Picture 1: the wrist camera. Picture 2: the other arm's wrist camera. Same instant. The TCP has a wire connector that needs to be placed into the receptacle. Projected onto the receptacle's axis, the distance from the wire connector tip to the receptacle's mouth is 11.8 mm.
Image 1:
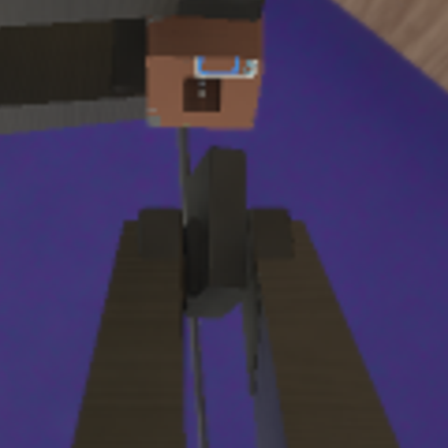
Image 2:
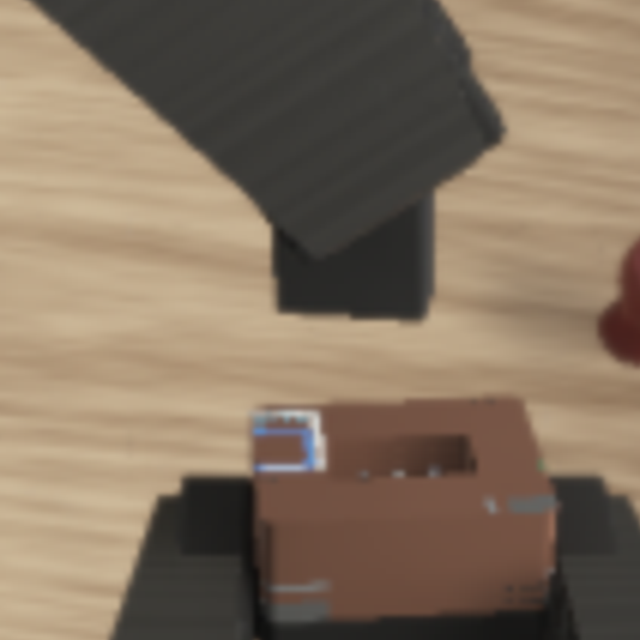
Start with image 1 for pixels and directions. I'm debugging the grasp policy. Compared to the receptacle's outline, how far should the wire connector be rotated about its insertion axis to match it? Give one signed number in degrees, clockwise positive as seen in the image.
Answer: -15.5°
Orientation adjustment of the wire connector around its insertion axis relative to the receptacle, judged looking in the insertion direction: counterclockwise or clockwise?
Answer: counterclockwise
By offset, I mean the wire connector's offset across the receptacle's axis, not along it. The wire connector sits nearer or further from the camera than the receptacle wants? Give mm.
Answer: Nearer, 3 mm.
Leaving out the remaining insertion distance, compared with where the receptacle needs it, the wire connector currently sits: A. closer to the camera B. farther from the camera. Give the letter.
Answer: A
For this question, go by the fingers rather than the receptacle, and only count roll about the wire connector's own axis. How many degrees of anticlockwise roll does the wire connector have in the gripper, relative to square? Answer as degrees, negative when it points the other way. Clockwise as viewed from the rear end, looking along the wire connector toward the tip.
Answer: -15.5
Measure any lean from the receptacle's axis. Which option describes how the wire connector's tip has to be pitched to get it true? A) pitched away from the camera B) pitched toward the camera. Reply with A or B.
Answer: B
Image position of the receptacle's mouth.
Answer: (202, 94)
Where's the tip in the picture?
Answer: (216, 164)
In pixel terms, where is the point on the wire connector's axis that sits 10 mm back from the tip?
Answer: (215, 235)
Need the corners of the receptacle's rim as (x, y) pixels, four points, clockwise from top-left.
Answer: (184, 75), (224, 76), (220, 112), (182, 111)
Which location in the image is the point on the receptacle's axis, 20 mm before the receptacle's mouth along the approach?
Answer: (201, 232)
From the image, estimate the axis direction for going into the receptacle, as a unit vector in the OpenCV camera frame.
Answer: [0.02, -0.93, 0.36]
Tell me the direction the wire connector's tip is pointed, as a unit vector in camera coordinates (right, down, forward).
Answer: [0.02, -0.92, 0.40]
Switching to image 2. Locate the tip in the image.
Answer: (355, 302)
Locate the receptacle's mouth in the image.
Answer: (399, 456)
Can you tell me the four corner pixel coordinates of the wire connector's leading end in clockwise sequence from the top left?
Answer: (288, 281), (435, 290), (425, 325), (273, 316)
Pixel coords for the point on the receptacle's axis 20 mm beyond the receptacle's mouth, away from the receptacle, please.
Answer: (407, 205)
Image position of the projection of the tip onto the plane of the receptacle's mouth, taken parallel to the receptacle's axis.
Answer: (353, 445)
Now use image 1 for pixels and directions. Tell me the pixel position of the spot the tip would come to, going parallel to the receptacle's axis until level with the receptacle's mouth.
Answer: (216, 84)
